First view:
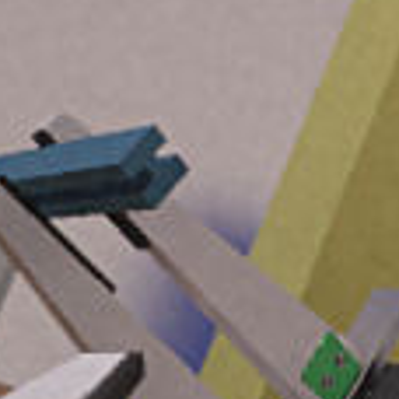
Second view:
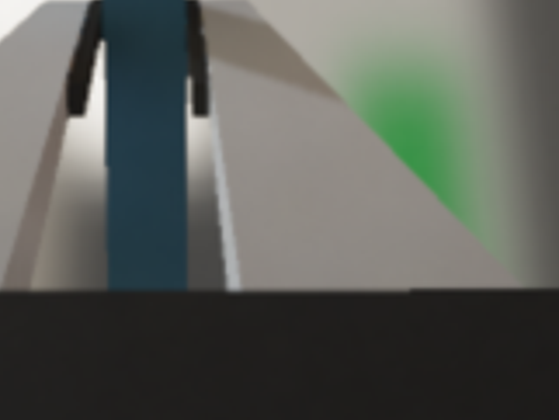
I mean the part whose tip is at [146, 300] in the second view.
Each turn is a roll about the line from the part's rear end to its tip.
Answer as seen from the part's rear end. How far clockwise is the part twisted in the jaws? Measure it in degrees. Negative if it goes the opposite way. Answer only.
-3
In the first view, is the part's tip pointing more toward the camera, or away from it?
toward
